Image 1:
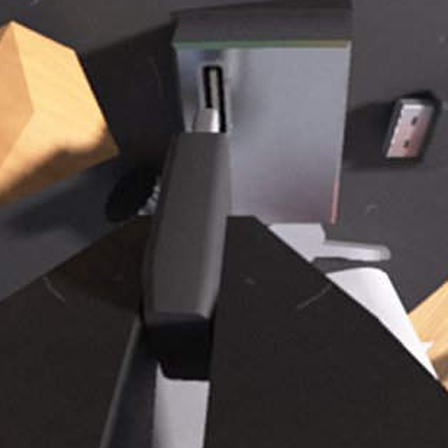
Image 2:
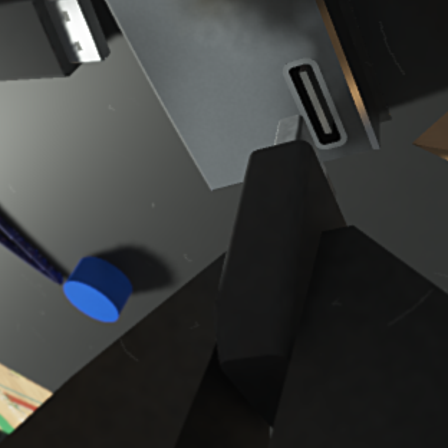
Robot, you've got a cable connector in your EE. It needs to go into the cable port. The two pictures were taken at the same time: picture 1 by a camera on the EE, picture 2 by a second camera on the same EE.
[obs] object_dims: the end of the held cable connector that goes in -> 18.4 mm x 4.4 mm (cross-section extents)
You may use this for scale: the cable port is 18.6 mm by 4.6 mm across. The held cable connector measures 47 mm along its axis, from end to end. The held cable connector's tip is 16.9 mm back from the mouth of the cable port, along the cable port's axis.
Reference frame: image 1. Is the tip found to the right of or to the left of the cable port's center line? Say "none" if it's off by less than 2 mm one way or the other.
none

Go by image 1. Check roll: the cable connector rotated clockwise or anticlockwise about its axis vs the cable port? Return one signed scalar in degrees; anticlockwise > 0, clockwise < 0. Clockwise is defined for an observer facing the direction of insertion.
-1
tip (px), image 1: [208, 146]
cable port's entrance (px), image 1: [214, 101]
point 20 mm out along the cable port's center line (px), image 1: [207, 155]
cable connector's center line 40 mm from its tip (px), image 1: [187, 311]
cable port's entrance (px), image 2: [315, 105]
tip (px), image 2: [308, 158]
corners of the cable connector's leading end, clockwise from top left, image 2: [277, 119], [302, 112], [337, 195], [314, 200]
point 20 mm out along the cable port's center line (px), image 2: [306, 170]
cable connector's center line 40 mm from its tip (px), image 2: [286, 354]
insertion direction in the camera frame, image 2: [0.00, -0.60, 0.80]
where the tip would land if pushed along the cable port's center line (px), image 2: [316, 105]
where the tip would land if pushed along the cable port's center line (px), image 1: [214, 101]

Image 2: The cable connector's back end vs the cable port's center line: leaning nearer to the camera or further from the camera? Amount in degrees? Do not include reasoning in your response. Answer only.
0°

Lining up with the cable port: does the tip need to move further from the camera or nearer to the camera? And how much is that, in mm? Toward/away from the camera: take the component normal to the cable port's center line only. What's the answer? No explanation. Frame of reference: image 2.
further, 0.1 mm
